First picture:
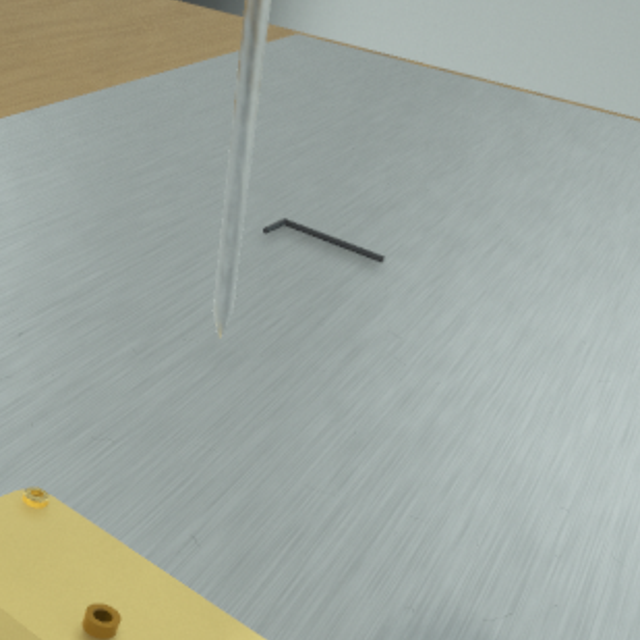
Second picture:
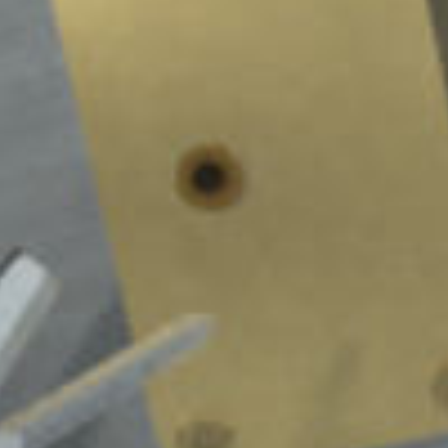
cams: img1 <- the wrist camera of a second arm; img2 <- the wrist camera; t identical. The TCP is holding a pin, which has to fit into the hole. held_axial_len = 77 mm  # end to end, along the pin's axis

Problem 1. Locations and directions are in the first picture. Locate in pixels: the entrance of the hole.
(103, 615)

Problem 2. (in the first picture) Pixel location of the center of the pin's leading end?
(219, 337)

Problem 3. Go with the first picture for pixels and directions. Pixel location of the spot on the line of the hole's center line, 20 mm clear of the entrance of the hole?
(129, 533)

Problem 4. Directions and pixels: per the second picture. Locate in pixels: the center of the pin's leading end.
(212, 319)

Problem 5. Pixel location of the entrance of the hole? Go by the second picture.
(208, 179)

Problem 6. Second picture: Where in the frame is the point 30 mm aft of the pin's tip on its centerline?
(78, 401)

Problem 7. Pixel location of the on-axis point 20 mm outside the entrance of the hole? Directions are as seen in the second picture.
(200, 208)

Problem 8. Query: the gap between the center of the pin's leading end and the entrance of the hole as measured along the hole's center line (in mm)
59.9 mm

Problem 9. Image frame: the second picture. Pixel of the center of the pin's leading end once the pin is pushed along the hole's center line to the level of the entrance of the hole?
(235, 206)

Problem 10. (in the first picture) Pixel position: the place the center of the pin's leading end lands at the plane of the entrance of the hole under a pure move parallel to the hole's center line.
(124, 621)

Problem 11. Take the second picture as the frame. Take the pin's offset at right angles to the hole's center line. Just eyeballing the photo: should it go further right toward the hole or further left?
It should go further left.

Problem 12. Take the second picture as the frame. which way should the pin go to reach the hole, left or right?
left

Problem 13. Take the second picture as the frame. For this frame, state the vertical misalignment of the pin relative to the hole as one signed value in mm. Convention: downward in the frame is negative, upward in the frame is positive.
-3.1 mm

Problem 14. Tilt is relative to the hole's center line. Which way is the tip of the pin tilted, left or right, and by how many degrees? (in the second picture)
Right, 18 degrees

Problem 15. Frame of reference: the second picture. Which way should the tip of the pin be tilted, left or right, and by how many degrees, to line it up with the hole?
Left, 18 degrees

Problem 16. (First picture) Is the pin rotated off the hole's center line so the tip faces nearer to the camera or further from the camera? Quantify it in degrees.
further, 14°

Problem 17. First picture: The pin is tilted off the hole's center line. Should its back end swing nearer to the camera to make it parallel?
no

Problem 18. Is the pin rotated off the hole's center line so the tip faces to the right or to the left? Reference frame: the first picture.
right

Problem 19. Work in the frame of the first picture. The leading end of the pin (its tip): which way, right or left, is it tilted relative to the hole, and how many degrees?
Right, 11°
